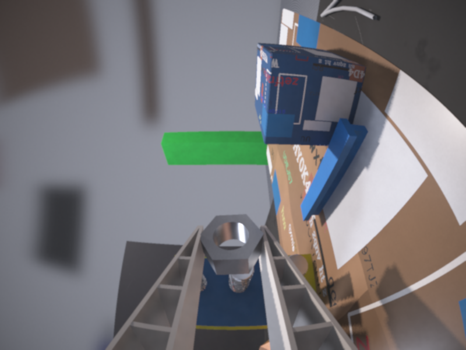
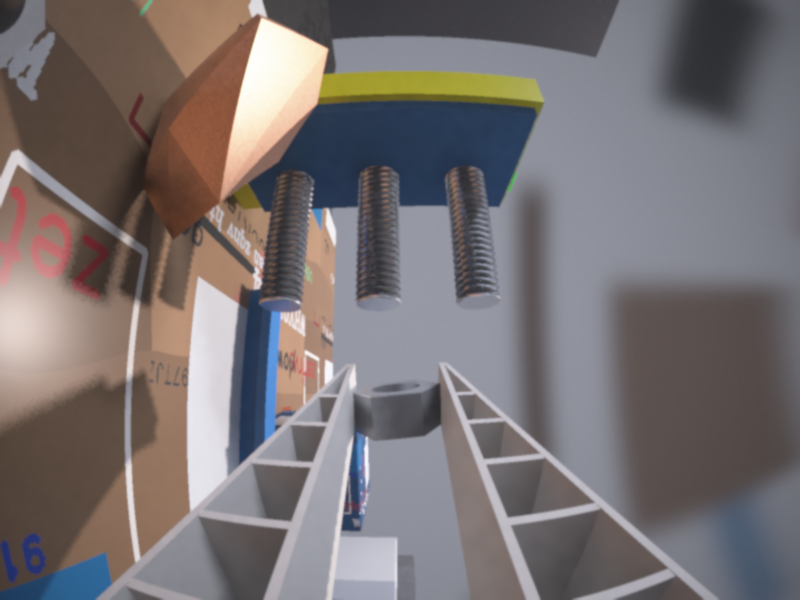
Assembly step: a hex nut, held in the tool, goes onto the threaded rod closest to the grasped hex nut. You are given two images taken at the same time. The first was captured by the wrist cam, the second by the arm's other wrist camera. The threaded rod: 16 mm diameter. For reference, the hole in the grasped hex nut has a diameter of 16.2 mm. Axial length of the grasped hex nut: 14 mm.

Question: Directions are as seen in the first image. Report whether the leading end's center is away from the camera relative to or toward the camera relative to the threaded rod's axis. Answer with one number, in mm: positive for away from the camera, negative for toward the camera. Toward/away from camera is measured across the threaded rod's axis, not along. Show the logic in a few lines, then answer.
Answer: The first image: leading end at (233, 252), threaded rod at (241, 267)
The second image: leading end at (395, 387), threaded rod at (378, 305)
Let g be the gap along the axis, d the offset away from the first image's camera, and s the offset to the right in the first image
s ≈ -5.3 mm
In the first image it looks 7.1 mm out along the axis: 0.26 g + 0.96 d + 0.07 s = 7.1
In the second image it looks 26.8 mm out along the axis: 0.95 g + 0.31 d - 0.01 s = 26.8
Solving: g = 28.1 mm, d = 0.2 mm
Answer: 0.2
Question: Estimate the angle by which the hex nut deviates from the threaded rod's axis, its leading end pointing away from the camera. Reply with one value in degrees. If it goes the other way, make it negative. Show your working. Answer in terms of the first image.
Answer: If it were straight, the hex nut would be seen about 19° from end-on
It's seen about 34° from end-on
Its back end leans 34 - 19 = 15° away from the camera, so its leading end points toward the camera
Answer: -15
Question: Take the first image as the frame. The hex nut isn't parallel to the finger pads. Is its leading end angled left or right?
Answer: Right
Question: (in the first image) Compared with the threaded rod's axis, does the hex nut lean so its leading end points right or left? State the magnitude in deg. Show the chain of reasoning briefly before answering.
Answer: Leading end at (233, 252)
10 mm back along its center line: (231, 240)
If it were straight, that would be at (233, 245)
The difference has a component of 2.3 px left
At about 2.19 px/mm, that's 2.3 / 2.19 = 1.1 mm
Its back end leans asin(1.1 / 10) = 6° that way, so its leading end points right
Answer: Right, 6°
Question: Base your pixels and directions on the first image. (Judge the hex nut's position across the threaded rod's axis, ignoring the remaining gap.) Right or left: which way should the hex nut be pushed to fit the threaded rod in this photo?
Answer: It should be pushed to the right.
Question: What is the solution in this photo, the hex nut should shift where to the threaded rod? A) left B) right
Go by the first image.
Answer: B
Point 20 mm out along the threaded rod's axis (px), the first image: (243, 258)
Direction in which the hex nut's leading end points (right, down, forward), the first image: [0.08, 0.80, 0.59]
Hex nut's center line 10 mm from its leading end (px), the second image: (398, 417)
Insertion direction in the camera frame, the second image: [-0.02, -0.95, 0.32]
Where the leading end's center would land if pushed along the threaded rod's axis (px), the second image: (393, 305)
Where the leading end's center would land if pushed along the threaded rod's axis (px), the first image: (232, 266)
